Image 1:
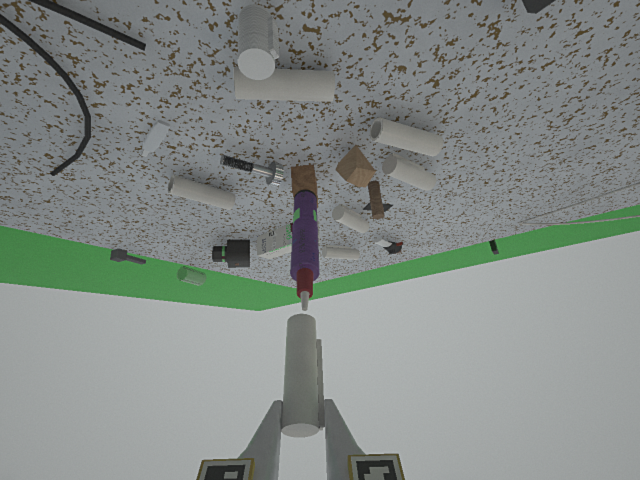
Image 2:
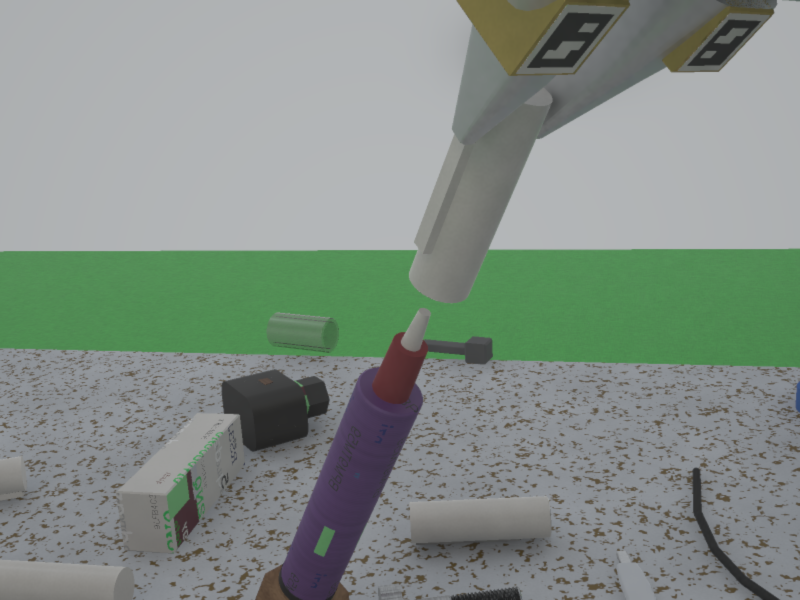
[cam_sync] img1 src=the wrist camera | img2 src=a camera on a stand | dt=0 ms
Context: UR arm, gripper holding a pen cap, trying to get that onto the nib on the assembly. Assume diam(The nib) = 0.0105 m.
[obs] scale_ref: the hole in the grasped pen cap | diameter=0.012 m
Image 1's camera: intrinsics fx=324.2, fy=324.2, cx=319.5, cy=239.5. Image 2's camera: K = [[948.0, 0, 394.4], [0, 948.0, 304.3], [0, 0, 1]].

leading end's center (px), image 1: (301, 322)
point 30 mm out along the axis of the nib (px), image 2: (467, 213)

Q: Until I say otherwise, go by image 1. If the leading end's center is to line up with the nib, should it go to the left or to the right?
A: right

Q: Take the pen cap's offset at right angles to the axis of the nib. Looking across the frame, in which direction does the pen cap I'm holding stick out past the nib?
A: To the left.
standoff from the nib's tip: 8.0 mm
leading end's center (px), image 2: (438, 283)

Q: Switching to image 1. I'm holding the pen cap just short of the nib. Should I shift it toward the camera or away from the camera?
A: I should shift it toward the camera.

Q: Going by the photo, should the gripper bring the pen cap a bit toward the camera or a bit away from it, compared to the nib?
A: A bit toward the camera, 0.8 mm.
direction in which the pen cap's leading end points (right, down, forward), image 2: [-0.29, 0.77, 0.56]
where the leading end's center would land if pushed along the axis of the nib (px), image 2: (427, 308)
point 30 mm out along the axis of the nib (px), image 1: (304, 358)
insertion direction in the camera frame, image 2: [-0.31, 0.76, 0.57]
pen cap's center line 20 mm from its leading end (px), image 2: (466, 216)

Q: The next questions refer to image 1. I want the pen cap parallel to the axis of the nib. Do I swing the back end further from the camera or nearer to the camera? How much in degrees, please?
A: 1° nearer

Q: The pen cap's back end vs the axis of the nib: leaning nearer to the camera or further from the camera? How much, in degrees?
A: 1° further

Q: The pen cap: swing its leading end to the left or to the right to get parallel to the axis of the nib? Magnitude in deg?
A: 0°
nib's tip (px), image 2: (424, 311)
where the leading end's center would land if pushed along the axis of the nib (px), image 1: (301, 310)
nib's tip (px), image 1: (304, 309)
